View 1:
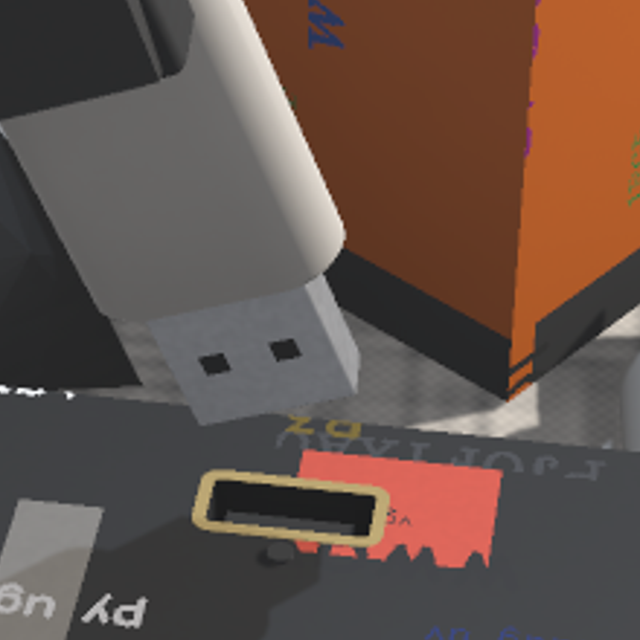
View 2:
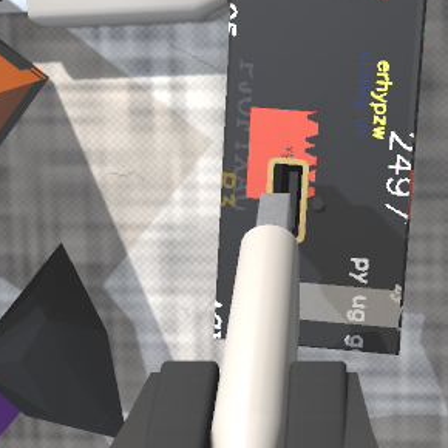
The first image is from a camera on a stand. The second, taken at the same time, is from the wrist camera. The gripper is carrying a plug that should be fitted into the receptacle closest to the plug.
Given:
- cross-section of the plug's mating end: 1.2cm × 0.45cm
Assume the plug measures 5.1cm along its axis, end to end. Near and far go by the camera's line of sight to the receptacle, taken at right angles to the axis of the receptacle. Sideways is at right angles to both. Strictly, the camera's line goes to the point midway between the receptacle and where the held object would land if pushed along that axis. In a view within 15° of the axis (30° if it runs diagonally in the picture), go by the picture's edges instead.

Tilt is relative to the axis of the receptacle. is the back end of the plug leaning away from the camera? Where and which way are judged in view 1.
no
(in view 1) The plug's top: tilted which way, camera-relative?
Toward the camera.
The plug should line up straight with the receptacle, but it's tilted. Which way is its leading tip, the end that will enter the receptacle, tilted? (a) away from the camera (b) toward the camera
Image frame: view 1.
a
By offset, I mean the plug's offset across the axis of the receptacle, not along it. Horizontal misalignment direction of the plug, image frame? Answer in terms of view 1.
left
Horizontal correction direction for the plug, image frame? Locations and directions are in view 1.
right
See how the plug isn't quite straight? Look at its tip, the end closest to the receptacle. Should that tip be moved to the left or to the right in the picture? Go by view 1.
Left
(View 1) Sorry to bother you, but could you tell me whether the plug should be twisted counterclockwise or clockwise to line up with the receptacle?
Clockwise
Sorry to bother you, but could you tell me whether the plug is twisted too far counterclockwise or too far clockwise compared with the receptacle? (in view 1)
Counterclockwise
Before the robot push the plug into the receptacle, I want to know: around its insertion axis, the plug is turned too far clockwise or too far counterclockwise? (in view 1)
Too far counterclockwise
